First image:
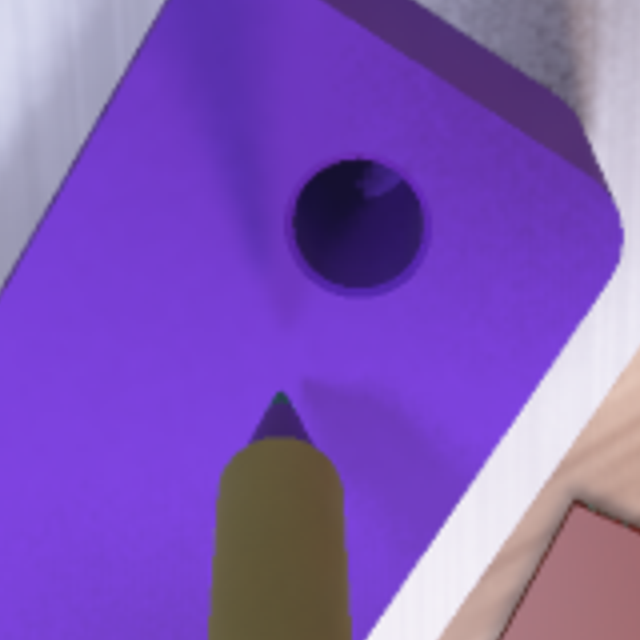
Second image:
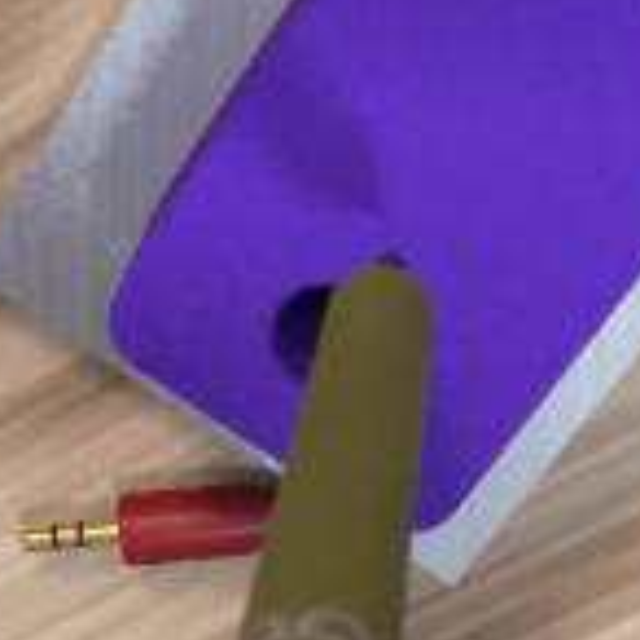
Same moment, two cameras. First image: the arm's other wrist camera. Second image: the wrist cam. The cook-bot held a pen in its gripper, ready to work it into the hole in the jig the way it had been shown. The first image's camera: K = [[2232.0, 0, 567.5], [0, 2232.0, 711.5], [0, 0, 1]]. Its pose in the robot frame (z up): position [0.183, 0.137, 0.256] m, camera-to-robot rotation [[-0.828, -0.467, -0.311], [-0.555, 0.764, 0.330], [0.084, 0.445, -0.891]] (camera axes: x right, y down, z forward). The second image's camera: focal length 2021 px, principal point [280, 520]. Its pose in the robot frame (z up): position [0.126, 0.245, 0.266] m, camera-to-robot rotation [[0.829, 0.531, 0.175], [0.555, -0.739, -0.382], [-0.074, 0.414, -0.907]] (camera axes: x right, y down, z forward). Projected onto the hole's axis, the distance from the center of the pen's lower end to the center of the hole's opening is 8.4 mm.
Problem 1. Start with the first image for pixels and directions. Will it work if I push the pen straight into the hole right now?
No. Move the pen 6 mm right and 13 mm towards the camera. Then push it straight in.
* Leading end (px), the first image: [281, 396]
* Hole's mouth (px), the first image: [358, 226]
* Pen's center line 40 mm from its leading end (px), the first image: [280, 592]
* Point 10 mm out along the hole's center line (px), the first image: [358, 256]
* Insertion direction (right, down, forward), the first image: [-0.08, -0.45, 0.89]
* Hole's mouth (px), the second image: [325, 340]
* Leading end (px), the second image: [393, 251]
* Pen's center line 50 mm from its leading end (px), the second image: [361, 423]
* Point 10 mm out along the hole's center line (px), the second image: [320, 372]
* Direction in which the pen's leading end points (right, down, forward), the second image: [0.10, -0.39, 0.92]
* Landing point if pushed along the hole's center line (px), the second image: [395, 227]
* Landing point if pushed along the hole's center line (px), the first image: [284, 366]
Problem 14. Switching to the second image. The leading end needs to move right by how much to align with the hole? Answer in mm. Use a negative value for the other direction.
-6
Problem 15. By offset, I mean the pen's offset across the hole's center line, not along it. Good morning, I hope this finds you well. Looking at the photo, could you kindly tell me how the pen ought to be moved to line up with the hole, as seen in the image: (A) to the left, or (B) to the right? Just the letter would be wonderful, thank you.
A
